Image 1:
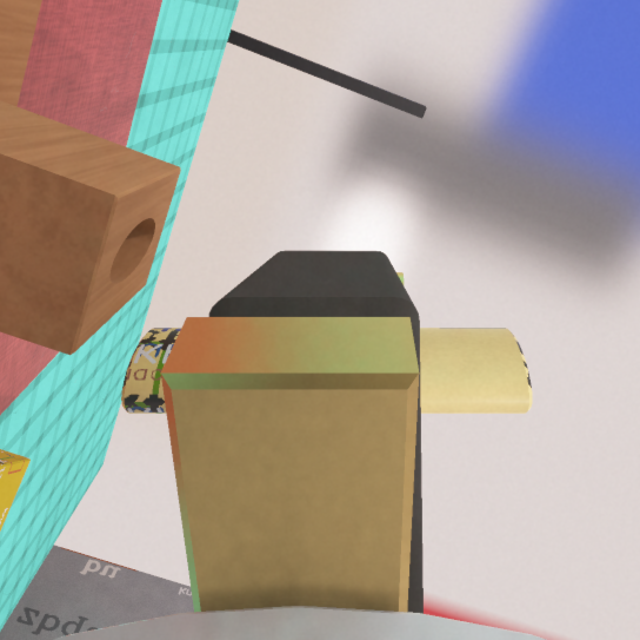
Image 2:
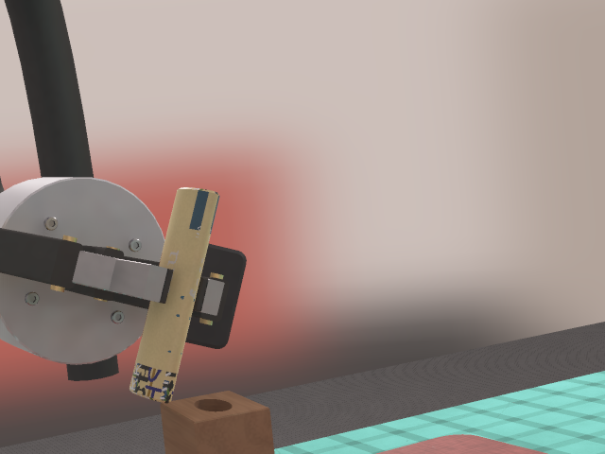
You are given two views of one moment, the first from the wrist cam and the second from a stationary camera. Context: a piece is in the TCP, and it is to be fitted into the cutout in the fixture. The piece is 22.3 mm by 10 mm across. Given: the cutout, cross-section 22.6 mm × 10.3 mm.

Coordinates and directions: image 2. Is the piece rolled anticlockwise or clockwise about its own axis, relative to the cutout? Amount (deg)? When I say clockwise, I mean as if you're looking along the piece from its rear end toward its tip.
Anticlockwise, 10 degrees
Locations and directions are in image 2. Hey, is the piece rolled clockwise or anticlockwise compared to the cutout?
Anticlockwise
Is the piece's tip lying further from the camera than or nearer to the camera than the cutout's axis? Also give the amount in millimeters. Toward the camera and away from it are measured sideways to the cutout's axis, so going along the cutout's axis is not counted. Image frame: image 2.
Nearer, 6 mm
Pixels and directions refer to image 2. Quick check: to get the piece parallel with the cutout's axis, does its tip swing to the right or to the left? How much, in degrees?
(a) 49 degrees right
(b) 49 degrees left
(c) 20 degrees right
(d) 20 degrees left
c
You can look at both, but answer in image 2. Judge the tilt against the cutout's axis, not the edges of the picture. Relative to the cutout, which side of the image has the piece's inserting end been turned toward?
Left
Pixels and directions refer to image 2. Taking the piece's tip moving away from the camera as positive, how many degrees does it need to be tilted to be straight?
6°
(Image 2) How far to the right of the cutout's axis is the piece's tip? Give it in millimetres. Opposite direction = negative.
-19
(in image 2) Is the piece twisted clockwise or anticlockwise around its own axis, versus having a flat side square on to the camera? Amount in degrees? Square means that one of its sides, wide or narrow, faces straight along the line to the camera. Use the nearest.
Anticlockwise, 26 degrees
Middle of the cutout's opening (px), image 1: (134, 249)
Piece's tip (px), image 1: (140, 368)
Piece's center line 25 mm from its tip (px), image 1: (284, 368)
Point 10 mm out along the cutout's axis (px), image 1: (193, 270)
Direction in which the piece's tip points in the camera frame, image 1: [-1.00, 0.00, 0.00]
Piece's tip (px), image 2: (149, 396)
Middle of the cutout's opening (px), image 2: (212, 405)
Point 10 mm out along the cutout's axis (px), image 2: (209, 373)
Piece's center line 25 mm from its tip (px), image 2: (168, 317)
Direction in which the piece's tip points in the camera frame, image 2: [-0.22, 0.97, -0.10]
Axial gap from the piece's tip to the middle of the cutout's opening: 6 mm
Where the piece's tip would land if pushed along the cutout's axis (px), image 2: (151, 417)
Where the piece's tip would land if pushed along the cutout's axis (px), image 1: (104, 355)
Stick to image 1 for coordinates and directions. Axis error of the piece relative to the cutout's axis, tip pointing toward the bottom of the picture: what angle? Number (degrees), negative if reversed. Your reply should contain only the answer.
19
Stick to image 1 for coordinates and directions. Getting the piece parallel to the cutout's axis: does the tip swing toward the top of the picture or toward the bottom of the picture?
Up
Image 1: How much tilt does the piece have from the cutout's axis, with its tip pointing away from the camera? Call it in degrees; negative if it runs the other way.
9
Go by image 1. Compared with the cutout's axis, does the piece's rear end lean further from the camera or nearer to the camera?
Nearer
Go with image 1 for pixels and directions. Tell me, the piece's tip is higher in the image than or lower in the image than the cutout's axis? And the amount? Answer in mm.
Lower, 18 mm
